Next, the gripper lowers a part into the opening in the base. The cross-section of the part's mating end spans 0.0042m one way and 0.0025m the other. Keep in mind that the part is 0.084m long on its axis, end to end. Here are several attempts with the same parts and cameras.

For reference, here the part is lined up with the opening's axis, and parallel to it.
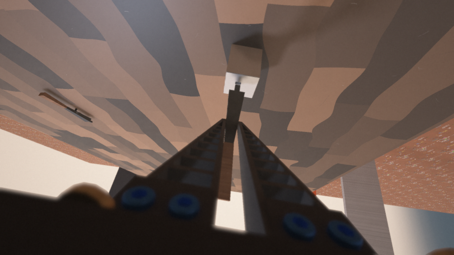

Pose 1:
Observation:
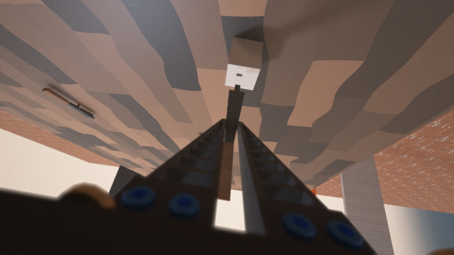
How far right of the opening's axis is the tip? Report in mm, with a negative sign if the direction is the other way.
0
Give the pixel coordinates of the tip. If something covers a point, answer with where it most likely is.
(237, 85)

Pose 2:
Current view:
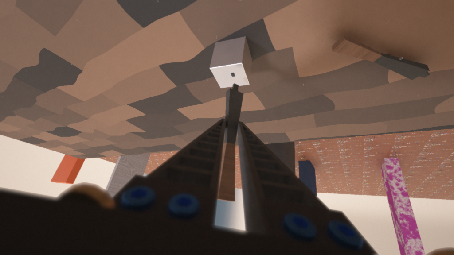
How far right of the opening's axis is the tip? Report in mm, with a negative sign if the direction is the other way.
+3
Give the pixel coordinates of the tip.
(235, 84)

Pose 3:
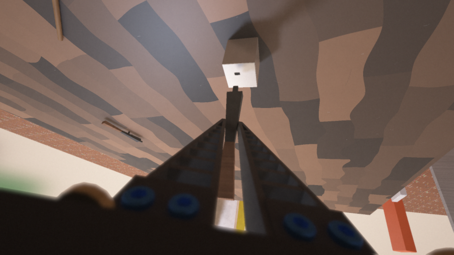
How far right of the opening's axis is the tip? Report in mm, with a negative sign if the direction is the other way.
+1
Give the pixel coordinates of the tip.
(235, 86)

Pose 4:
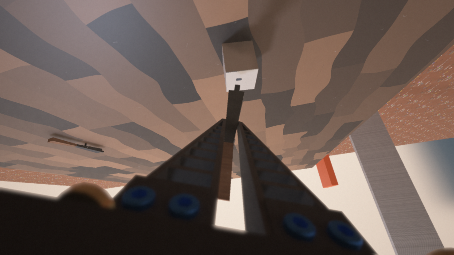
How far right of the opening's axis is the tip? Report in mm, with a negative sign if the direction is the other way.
-2
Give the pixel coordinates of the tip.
(237, 85)

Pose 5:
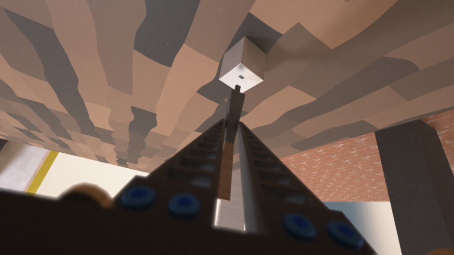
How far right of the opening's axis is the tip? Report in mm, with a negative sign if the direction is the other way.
-2
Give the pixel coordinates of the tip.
(237, 86)

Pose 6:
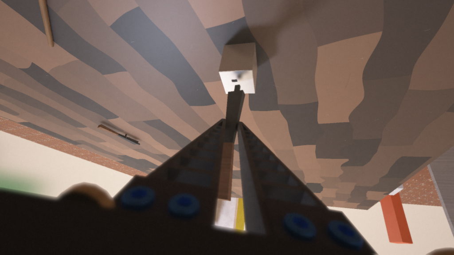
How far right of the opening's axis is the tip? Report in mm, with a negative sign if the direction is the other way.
+3
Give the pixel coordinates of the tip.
(237, 85)

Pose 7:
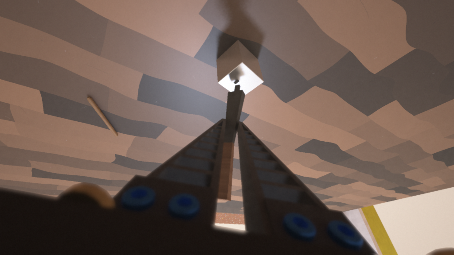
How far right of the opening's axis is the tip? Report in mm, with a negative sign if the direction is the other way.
+1
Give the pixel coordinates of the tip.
(237, 85)
